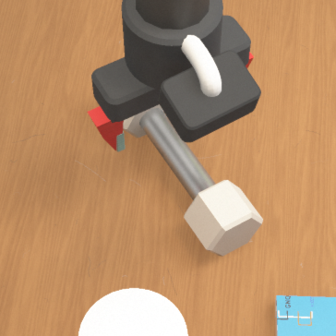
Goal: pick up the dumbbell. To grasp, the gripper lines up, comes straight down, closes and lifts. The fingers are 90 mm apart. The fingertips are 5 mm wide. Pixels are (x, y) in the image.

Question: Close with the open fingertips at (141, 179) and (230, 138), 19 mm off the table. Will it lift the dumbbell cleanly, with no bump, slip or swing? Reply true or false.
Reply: true
